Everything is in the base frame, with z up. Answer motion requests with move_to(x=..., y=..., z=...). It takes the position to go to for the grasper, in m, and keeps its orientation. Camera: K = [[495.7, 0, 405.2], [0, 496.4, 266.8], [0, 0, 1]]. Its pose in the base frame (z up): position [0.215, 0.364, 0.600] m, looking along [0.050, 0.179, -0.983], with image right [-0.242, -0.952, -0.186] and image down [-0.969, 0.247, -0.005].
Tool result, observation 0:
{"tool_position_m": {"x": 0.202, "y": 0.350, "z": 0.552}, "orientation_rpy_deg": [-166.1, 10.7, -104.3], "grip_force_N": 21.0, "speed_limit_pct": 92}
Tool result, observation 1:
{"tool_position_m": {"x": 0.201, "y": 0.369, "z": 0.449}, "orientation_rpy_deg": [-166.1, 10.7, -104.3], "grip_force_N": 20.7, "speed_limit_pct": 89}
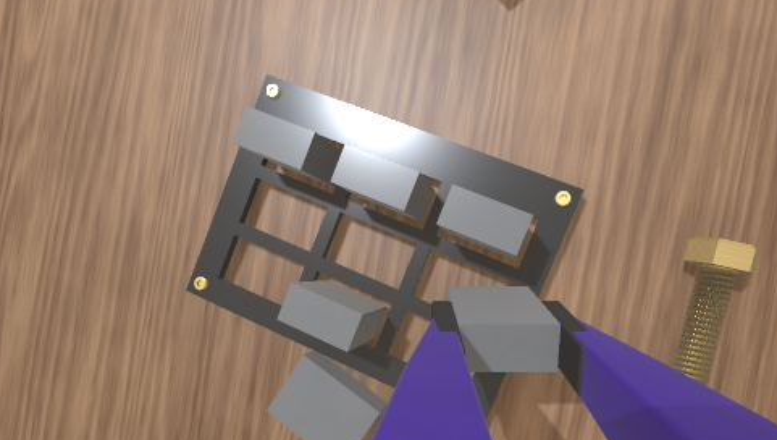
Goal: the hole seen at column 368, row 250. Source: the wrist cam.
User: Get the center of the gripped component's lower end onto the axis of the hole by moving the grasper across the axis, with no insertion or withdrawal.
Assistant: move_to(x=0.230, y=0.407, z=0.449)
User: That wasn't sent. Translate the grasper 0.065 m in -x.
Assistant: move_to(x=0.136, y=0.369, z=0.449)
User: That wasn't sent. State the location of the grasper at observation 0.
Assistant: {"x": 0.202, "y": 0.350, "z": 0.552}
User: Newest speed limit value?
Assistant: 89%
